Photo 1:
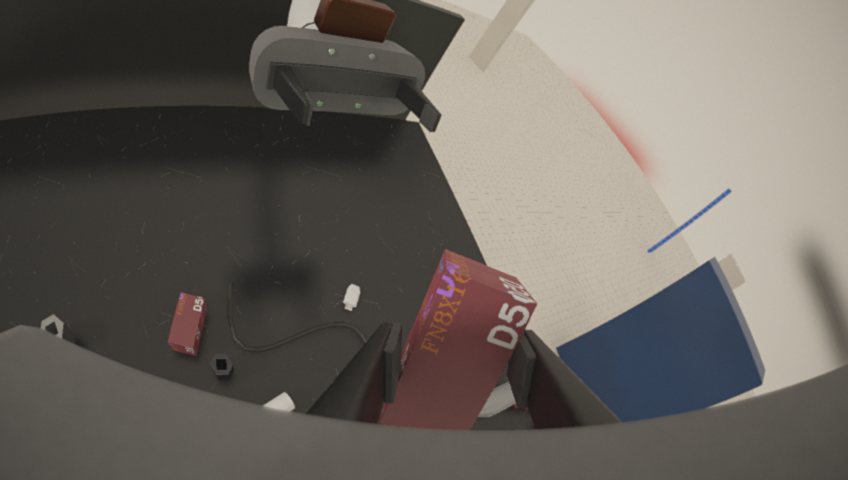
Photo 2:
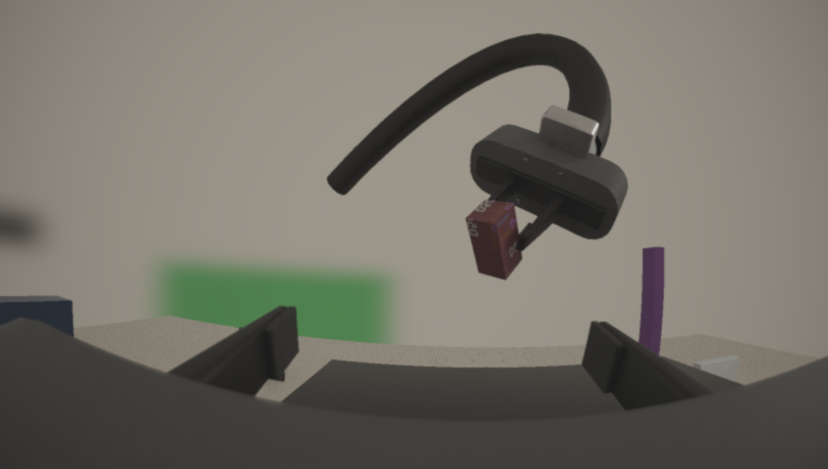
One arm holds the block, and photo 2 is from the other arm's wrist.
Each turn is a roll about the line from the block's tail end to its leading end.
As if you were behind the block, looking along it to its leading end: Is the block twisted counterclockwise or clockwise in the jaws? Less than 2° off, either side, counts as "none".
Clockwise

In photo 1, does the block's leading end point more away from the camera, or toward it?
Away

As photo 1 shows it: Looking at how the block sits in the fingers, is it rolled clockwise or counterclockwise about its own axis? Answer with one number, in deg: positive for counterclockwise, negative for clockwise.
-19

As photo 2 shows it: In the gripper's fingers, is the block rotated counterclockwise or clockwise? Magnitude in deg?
Counterclockwise, 19°
